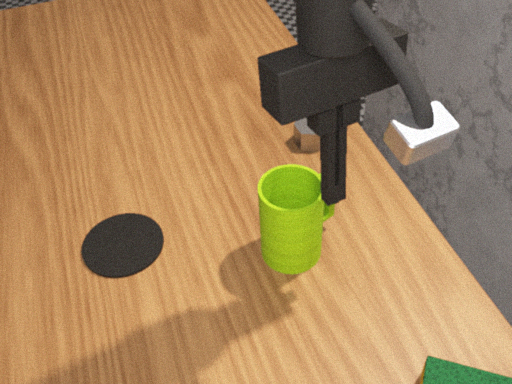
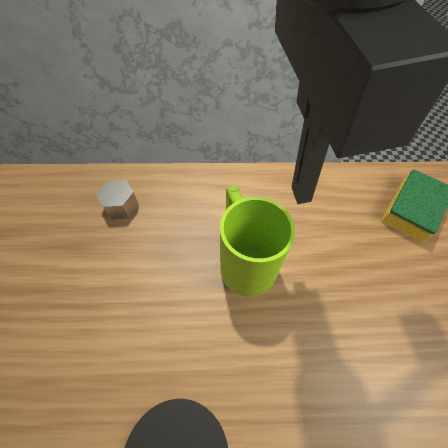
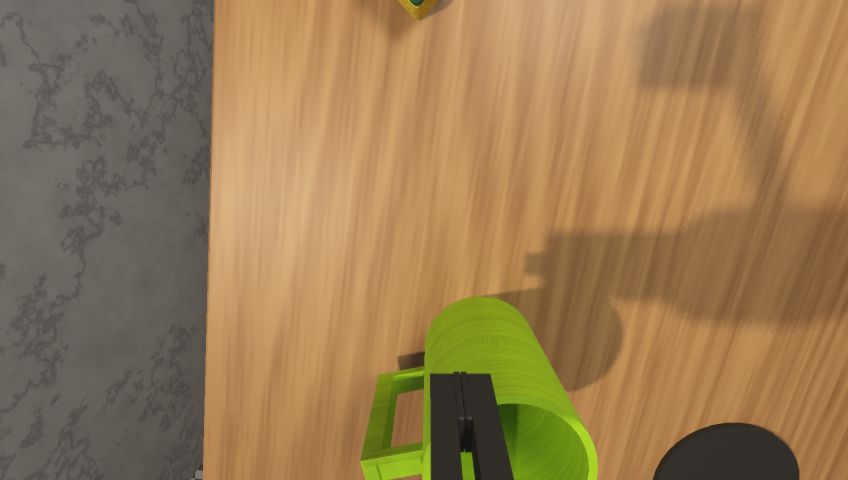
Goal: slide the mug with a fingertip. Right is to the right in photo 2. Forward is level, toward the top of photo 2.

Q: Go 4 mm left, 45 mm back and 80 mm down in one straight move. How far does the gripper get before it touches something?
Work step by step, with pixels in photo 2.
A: Path of the gripper's tip: (300, 195) to (285, 271)
Height above the table: 115 mm to 35 mm
After 27 mm, a finger hits the mug at (293, 221).
Answer: About 27 mm
